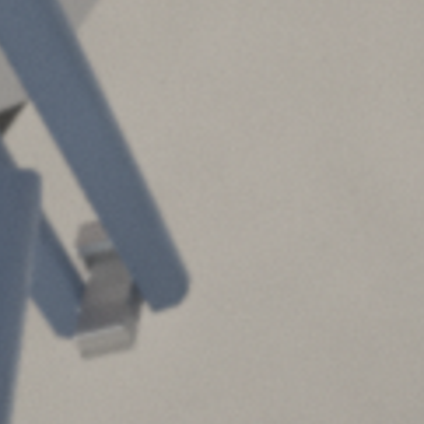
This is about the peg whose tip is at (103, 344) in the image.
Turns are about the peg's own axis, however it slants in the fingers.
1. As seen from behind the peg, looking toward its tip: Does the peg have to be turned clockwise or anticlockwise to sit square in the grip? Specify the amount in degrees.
clockwise, 5°
